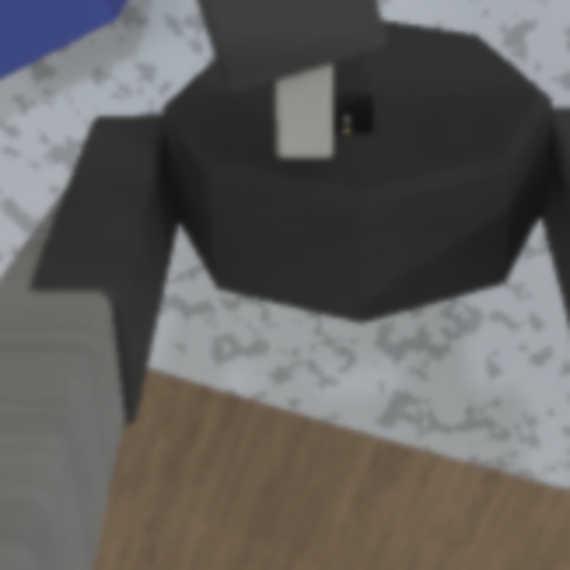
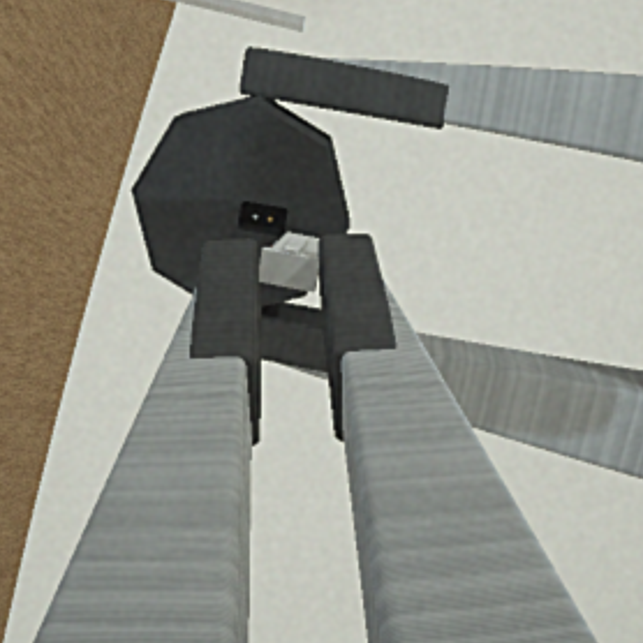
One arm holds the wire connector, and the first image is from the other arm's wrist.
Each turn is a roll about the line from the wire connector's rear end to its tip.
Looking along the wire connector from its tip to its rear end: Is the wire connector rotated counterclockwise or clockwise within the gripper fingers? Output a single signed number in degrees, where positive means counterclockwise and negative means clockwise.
12

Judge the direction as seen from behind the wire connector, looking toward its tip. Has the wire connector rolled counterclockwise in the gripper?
No
